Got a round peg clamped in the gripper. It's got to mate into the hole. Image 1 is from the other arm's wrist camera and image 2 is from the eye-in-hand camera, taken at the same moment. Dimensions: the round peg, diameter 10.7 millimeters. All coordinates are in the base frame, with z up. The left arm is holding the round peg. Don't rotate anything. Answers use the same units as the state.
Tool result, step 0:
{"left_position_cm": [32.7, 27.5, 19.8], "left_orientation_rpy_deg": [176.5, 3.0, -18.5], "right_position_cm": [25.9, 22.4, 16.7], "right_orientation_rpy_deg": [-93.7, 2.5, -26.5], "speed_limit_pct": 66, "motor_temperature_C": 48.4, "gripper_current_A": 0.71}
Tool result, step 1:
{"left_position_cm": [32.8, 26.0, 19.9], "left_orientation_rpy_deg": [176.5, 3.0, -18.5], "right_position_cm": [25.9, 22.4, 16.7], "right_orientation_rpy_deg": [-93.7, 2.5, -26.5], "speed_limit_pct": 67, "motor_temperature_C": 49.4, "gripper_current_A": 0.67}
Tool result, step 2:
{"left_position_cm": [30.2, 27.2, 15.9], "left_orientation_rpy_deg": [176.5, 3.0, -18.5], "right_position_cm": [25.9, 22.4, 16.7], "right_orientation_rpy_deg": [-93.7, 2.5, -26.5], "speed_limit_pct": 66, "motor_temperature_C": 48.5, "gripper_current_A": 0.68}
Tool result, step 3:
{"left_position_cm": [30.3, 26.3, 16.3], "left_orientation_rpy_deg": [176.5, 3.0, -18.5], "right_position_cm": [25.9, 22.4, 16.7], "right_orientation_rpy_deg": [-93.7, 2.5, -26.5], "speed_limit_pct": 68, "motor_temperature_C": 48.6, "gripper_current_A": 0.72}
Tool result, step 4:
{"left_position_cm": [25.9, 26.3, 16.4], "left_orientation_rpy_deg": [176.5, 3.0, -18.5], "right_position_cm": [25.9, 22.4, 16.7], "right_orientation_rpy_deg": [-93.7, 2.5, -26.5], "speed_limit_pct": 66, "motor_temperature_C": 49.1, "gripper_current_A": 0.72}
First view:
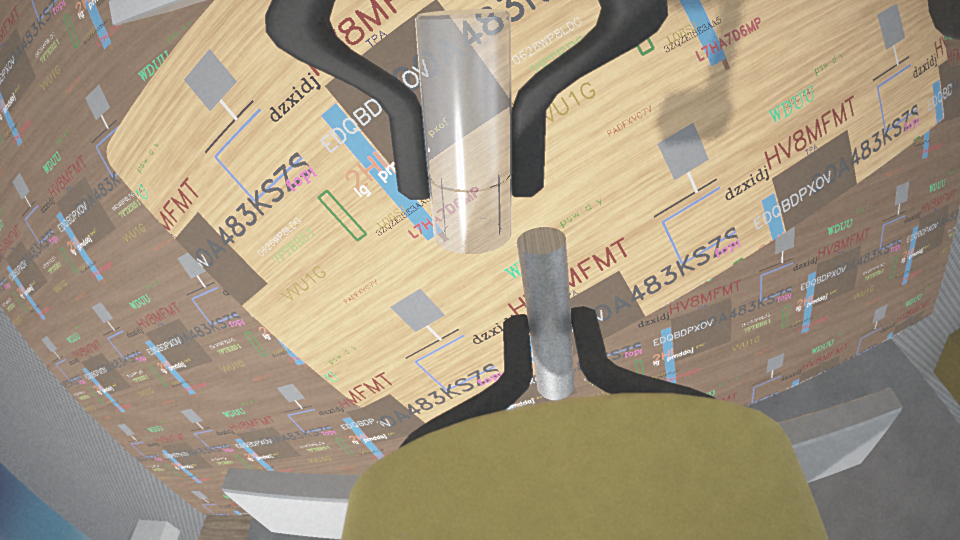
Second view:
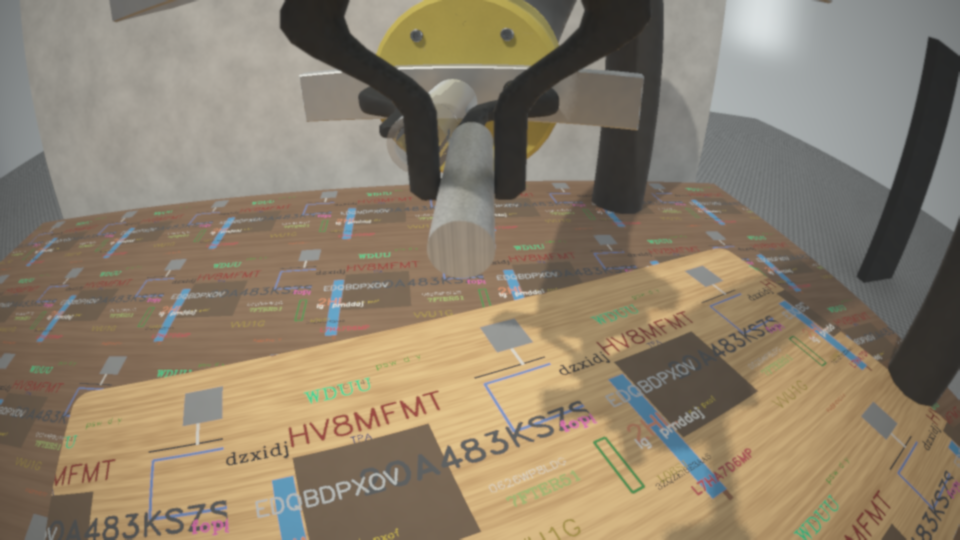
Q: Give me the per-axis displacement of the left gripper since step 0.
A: [-6.8, -1.2, -3.4]
